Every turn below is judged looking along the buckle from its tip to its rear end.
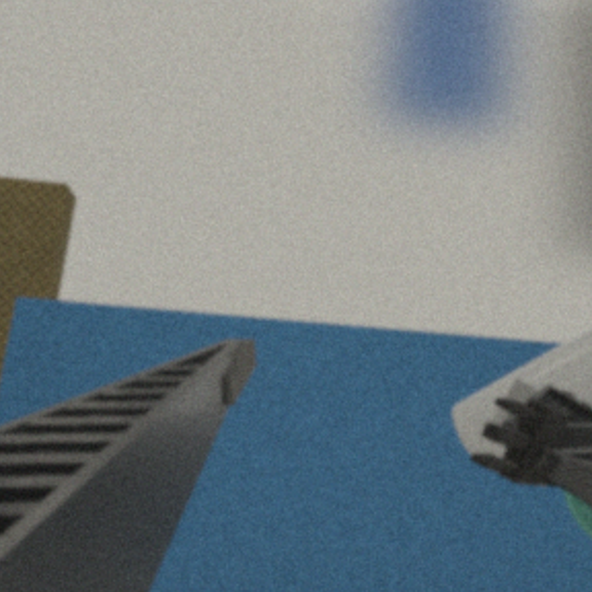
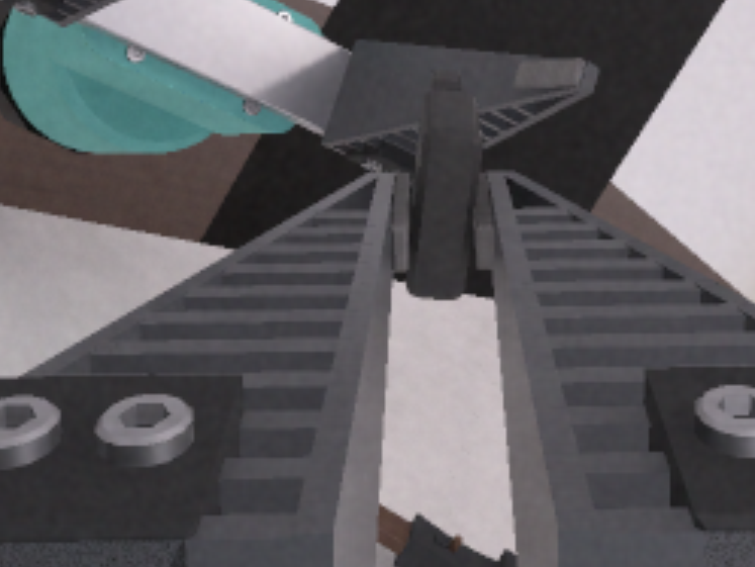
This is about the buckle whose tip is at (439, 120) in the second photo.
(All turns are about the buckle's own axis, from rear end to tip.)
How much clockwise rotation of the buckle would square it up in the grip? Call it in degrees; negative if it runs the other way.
7
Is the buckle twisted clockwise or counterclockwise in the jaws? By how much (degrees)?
7° counterclockwise
